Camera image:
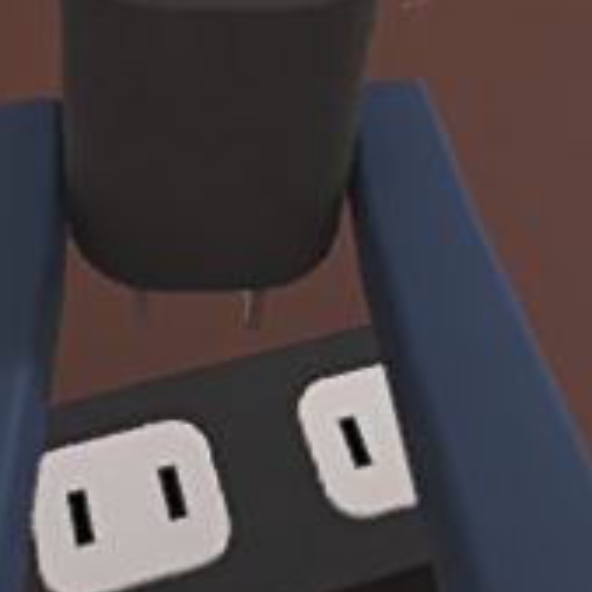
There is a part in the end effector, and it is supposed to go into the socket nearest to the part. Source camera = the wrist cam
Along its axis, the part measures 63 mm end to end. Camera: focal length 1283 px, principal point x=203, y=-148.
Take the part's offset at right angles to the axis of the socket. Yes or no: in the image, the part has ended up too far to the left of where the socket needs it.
No
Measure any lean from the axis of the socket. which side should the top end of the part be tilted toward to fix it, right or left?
left
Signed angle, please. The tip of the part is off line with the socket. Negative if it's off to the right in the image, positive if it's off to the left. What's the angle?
2°
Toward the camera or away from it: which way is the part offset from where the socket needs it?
Away
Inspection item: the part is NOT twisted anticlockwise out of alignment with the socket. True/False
True
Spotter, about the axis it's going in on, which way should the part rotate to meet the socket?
Counterclockwise
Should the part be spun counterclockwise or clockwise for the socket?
Counterclockwise
